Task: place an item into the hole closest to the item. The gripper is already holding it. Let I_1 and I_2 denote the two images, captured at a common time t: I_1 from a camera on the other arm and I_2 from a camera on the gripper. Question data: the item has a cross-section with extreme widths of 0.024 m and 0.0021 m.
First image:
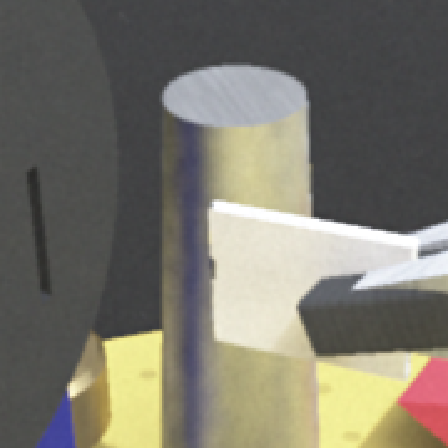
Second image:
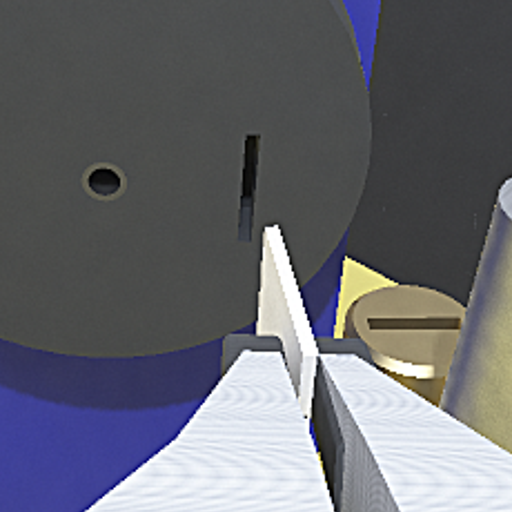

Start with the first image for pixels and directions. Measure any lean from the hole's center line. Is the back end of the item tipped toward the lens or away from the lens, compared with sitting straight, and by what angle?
Away from the lens, 6°

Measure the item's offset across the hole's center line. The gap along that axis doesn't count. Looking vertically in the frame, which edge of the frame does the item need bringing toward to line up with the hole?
The bottom edge

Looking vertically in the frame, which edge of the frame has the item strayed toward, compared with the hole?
The top edge

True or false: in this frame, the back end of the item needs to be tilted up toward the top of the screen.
False

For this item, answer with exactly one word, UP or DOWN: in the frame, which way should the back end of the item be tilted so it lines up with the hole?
DOWN

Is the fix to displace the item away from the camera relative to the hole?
No

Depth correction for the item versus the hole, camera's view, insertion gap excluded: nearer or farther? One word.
nearer

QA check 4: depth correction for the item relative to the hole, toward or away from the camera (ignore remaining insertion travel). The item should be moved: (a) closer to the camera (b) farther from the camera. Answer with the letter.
a
